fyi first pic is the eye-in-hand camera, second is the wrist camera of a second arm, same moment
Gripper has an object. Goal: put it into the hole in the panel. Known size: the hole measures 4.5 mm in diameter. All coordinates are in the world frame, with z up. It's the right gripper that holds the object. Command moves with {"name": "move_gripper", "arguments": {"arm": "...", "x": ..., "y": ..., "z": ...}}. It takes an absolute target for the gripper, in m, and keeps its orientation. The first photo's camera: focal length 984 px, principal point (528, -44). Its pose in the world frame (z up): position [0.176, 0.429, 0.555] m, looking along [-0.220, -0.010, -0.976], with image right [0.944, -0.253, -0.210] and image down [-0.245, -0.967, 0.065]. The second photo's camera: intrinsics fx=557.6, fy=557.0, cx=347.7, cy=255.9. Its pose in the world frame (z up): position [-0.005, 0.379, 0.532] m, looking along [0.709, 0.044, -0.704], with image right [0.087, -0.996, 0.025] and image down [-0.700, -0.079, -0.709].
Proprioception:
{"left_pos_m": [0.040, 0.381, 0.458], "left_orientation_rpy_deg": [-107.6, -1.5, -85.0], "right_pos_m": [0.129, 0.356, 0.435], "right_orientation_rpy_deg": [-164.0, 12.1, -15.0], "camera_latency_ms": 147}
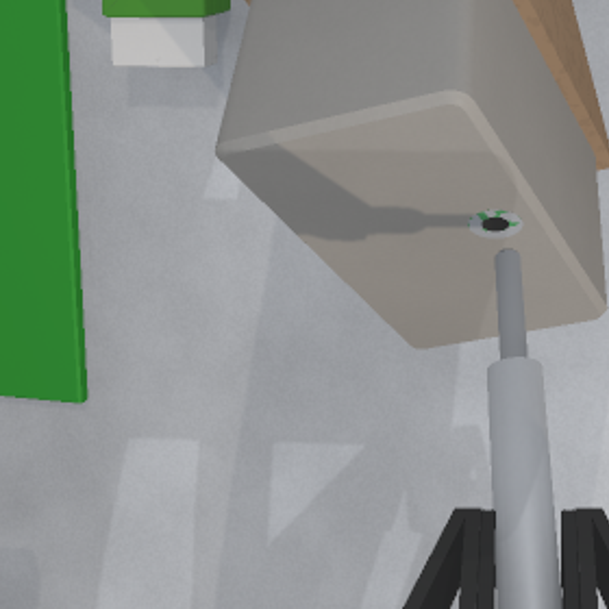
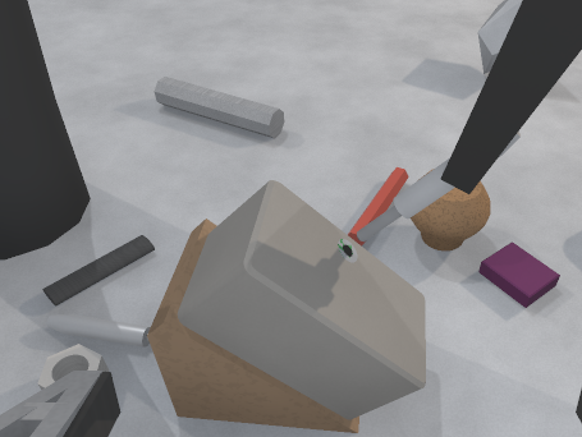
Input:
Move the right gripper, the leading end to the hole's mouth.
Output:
{"name": "move_gripper", "arguments": {"arm": "right", "x": 0.127, "y": 0.360, "z": 0.431}}
